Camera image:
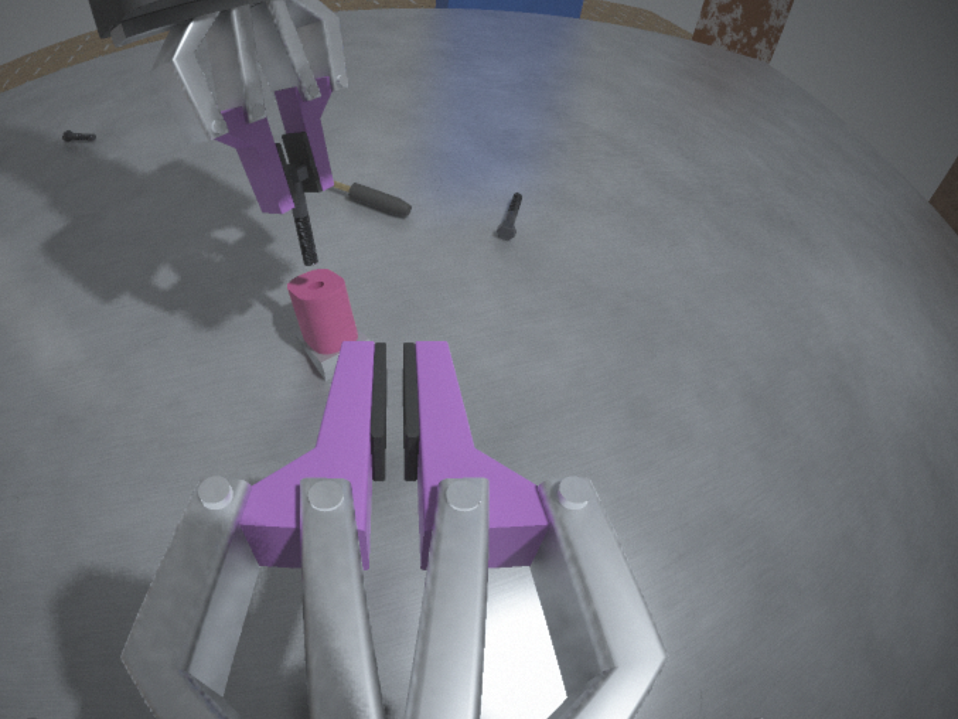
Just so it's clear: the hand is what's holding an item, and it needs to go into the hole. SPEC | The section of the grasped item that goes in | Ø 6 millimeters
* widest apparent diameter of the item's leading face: 15 px
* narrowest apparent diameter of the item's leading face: 7 px
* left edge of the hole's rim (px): (308, 287)
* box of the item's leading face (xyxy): [303, 259, 318, 266]
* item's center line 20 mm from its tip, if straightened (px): (298, 215)

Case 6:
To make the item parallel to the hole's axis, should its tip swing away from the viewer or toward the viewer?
toward
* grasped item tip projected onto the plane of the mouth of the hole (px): (317, 285)

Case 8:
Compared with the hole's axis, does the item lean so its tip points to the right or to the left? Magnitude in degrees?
left, 3°

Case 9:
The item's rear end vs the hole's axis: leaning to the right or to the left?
right
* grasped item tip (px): (311, 262)
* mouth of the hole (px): (316, 285)
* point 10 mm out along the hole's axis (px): (309, 263)

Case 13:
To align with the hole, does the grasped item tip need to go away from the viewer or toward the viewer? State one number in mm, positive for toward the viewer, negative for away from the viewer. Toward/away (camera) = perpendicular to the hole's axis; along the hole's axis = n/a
-1
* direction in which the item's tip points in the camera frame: [0.10, 0.75, 0.65]
